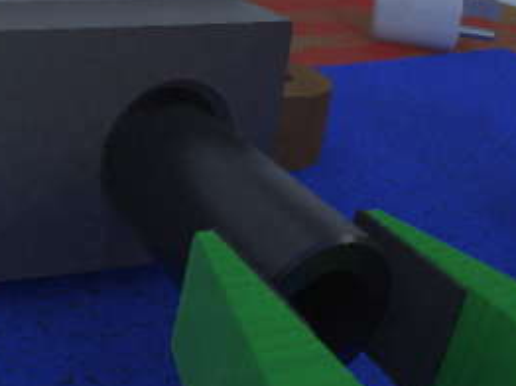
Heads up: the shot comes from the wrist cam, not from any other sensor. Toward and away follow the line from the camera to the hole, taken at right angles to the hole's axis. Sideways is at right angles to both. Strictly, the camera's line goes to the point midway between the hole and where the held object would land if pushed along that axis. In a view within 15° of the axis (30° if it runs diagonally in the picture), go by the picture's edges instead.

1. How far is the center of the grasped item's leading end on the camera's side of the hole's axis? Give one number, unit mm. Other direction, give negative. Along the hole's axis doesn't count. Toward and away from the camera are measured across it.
0.6
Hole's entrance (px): [169, 154]
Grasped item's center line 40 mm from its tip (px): [296, 296]
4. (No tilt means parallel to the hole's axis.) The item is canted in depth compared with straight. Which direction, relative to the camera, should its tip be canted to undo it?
Toward the camera
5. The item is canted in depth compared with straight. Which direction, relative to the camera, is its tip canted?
Away from the camera
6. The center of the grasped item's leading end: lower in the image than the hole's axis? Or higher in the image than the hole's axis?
Lower
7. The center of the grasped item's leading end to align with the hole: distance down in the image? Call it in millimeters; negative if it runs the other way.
-1.9
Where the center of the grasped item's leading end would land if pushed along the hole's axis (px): [159, 161]
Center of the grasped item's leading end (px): [168, 169]
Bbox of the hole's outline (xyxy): [109, 90, 225, 215]
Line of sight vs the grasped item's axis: 35.1 degrees
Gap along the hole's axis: 3.2 mm
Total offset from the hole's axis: 2.0 mm
